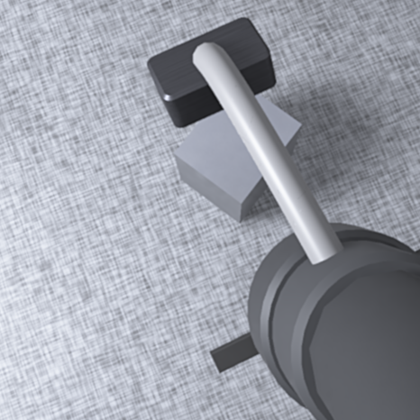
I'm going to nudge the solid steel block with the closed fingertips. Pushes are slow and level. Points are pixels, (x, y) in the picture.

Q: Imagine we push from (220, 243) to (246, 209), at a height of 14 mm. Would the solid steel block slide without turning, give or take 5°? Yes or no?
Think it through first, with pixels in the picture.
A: In the picture, it goes mostly up.
The center of mass is at (237, 154). Projected to the push's height, it's at (237, 162).
The push's line passes right of the center of mass.
Pushing up, right of the center of mass, turns it counterclockwise.
Answer: No
